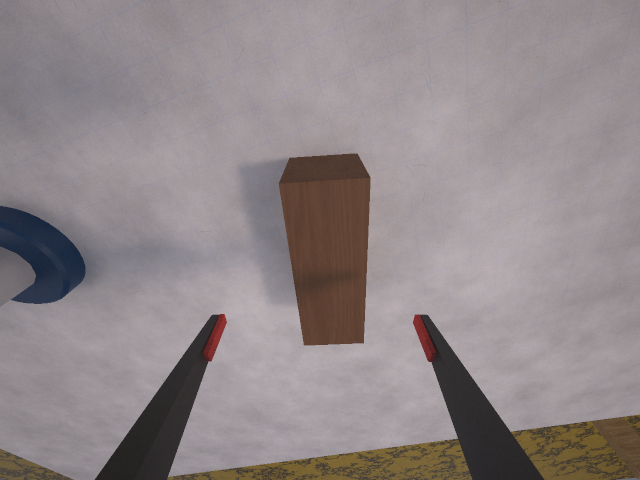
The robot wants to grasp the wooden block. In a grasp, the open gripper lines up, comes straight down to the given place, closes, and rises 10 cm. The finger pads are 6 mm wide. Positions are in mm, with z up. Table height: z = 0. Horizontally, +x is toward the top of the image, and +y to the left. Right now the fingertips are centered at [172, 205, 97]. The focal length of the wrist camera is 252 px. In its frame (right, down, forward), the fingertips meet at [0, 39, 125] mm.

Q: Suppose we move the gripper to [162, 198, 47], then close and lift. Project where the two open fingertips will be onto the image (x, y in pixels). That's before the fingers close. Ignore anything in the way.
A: [262, 270] and [398, 270]

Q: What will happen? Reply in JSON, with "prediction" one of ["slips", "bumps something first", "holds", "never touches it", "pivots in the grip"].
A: {"prediction": "holds"}
